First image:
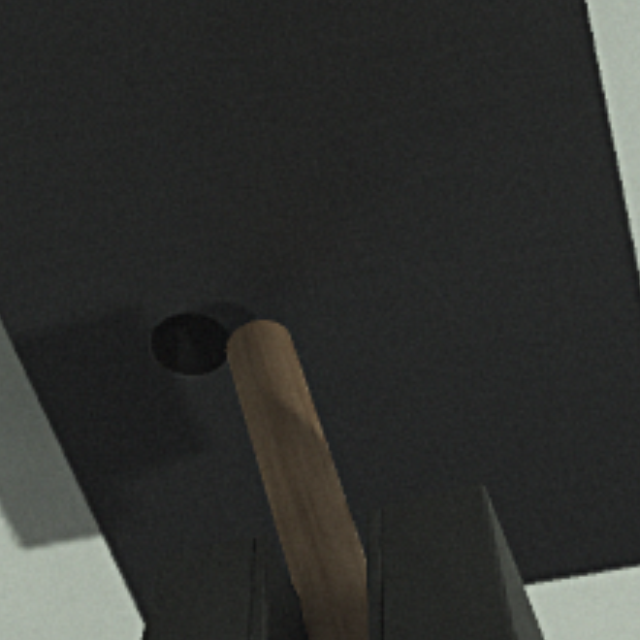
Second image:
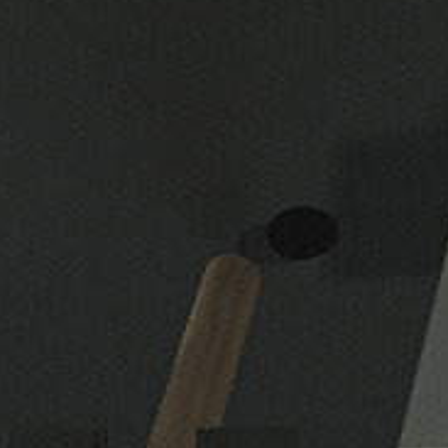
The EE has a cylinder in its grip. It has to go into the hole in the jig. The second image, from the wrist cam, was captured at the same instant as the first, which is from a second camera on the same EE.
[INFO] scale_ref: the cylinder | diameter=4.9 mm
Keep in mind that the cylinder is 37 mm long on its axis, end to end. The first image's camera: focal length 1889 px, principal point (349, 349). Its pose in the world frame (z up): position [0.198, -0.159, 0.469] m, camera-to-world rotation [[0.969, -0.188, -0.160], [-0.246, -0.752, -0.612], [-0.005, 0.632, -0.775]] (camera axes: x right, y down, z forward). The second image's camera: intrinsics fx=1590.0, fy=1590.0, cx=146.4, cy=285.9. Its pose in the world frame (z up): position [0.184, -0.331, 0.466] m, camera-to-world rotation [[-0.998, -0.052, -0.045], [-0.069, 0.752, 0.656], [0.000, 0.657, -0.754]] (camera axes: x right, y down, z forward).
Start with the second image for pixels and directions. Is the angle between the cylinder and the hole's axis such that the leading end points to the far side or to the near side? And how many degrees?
4 deg to the far side

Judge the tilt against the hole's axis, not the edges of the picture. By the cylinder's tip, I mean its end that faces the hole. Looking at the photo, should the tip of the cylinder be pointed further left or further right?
It should be pointed further left.

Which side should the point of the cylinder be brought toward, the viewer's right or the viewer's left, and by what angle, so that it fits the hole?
The viewer's left, 13°

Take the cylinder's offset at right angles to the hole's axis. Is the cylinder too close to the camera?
No.

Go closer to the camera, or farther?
Closer.
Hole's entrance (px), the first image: (190, 346)
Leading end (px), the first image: (258, 347)
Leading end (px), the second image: (232, 276)
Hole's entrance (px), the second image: (302, 235)
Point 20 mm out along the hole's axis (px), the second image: (320, 396)
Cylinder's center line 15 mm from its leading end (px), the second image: (197, 391)
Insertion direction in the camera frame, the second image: [0.00, -0.66, 0.75]
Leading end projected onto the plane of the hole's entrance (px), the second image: (231, 247)
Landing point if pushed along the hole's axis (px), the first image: (261, 313)
